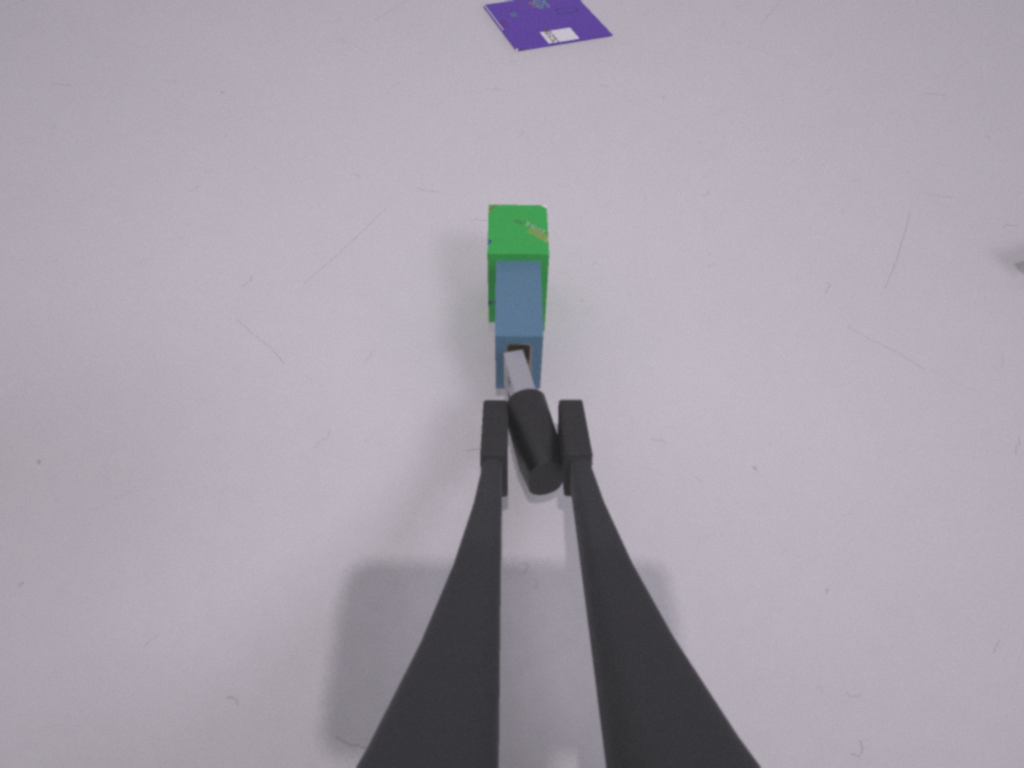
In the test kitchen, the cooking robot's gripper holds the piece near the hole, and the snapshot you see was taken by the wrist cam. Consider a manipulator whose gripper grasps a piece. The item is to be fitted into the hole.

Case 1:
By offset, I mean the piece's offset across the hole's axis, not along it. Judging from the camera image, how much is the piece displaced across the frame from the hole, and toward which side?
1 mm toward the left
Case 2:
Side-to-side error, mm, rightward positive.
-1 mm
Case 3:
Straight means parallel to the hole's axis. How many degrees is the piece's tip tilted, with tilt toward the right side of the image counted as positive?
-12°
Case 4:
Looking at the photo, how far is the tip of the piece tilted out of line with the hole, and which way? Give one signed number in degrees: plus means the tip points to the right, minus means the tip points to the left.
-12°
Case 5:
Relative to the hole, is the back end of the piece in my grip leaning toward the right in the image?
Yes
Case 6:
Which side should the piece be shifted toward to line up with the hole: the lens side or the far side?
the far side
